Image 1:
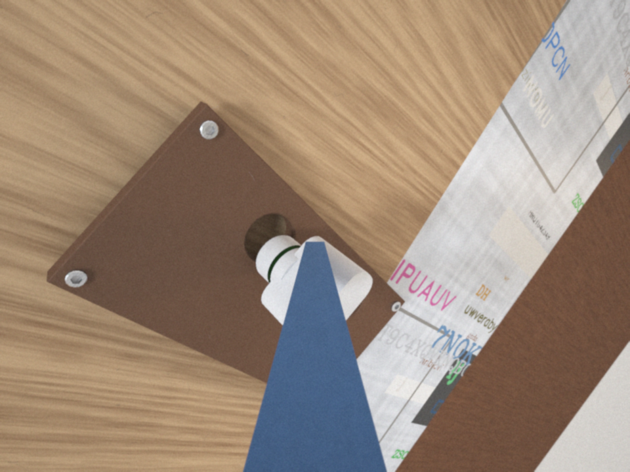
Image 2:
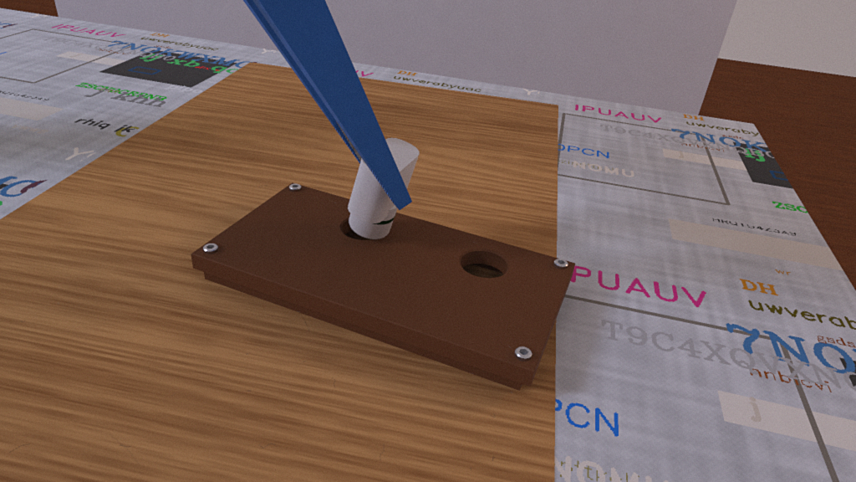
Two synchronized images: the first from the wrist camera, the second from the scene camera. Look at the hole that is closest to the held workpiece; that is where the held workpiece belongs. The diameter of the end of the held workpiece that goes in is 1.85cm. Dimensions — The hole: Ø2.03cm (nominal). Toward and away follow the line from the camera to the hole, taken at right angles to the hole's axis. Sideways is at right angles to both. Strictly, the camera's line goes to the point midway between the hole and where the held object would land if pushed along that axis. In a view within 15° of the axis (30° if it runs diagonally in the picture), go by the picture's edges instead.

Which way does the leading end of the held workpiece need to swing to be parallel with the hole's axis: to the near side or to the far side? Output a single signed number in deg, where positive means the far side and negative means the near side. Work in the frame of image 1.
13.6
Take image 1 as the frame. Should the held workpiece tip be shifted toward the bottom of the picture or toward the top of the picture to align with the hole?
Up
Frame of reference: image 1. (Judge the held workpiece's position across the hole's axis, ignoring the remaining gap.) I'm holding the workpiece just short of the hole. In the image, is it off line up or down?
down
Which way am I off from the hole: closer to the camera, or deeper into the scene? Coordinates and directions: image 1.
Deeper into the scene.
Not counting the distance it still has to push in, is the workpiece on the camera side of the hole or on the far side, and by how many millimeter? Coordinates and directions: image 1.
On the far side, 4.4 mm.
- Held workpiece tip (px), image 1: (275, 255)
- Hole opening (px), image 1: (270, 238)
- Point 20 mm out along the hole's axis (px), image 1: (294, 261)
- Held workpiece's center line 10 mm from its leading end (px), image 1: (290, 268)
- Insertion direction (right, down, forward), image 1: [-0.49, -0.38, 0.78]
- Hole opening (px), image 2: (364, 227)
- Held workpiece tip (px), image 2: (368, 226)
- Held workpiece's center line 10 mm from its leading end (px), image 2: (374, 208)
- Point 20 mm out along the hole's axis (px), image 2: (365, 187)
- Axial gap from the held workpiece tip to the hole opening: 3.6 mm
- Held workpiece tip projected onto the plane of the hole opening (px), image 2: (368, 233)
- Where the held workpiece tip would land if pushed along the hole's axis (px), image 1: (271, 251)
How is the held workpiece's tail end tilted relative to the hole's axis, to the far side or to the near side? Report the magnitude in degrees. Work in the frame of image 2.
5.3° to the near side
